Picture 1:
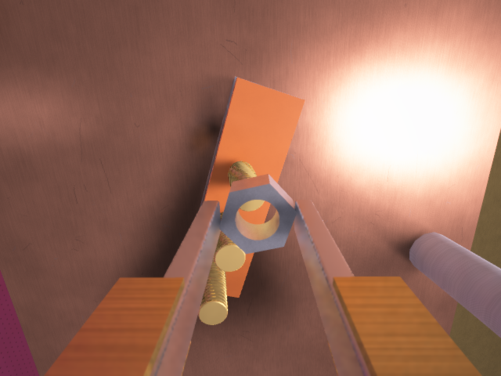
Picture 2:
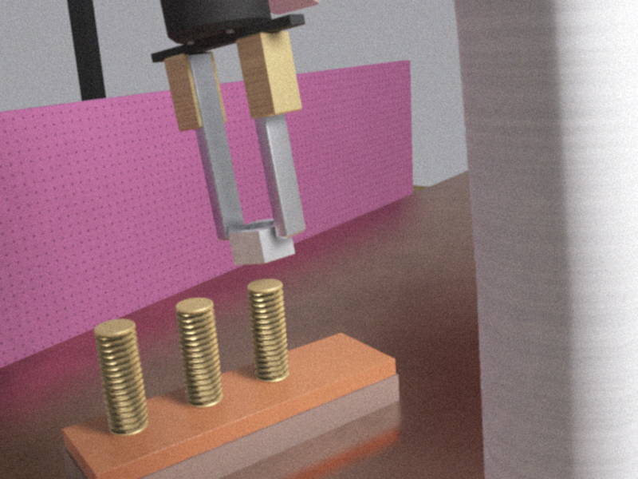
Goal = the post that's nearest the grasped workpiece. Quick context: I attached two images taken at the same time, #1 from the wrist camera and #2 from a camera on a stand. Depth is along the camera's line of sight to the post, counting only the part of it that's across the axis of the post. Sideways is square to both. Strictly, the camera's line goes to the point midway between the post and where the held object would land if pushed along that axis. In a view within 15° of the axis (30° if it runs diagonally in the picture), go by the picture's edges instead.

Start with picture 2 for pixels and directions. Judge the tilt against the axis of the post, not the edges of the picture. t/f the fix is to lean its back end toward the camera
true
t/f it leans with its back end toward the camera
false
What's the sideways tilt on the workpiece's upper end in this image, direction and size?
Left, 6°
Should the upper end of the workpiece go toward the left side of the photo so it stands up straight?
No
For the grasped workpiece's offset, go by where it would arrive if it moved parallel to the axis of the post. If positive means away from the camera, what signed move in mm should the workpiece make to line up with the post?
+1.7 mm
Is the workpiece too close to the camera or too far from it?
Too close
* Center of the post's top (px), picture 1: [249, 196]
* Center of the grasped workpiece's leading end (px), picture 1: [257, 206]
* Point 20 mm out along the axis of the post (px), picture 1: [253, 206]
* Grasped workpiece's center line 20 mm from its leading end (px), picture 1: [257, 220]
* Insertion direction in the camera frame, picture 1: [-0.13, -0.30, 0.95]
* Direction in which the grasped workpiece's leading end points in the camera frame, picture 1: [0.02, -0.31, 0.95]
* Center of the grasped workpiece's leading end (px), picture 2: [264, 256]
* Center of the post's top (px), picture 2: [264, 284]
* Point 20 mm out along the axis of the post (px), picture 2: [262, 255]
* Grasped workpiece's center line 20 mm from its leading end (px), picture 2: [258, 225]
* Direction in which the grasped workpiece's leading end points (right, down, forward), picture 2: [0.18, 0.97, 0.19]
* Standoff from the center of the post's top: 19.6 mm
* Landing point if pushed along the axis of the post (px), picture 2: [267, 285]
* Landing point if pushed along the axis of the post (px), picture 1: [253, 196]
